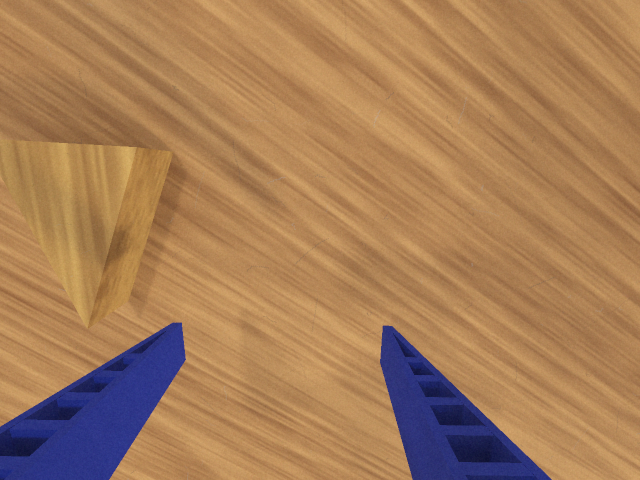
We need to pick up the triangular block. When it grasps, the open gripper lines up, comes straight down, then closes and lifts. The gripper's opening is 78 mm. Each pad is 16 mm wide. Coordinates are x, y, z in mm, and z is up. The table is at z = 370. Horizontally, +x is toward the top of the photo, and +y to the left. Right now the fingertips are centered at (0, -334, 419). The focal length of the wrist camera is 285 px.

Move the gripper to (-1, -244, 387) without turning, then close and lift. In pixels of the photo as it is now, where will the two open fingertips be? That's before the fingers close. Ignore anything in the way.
(36, 307) and (191, 309)

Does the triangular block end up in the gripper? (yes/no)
yes
